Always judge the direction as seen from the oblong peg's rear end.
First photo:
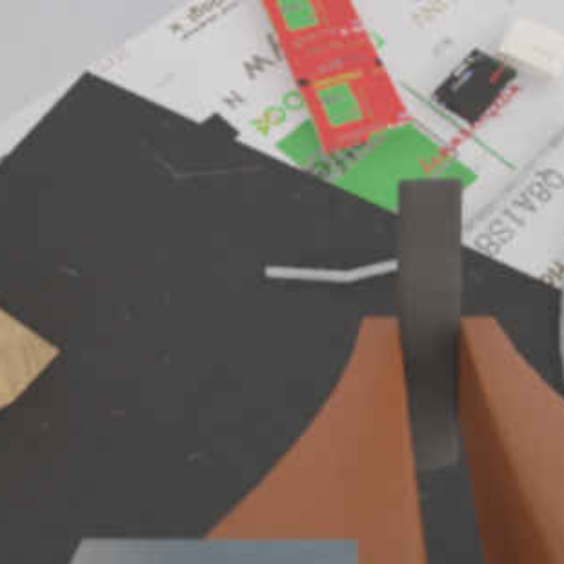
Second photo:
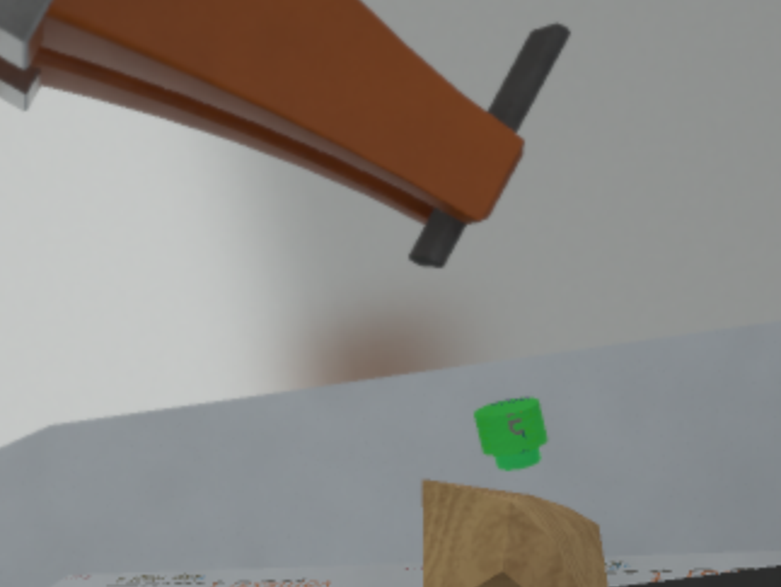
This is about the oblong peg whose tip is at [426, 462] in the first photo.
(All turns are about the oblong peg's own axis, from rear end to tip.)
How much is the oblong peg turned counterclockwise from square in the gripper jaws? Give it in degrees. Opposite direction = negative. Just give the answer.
+8
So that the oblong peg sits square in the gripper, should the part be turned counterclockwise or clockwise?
Clockwise
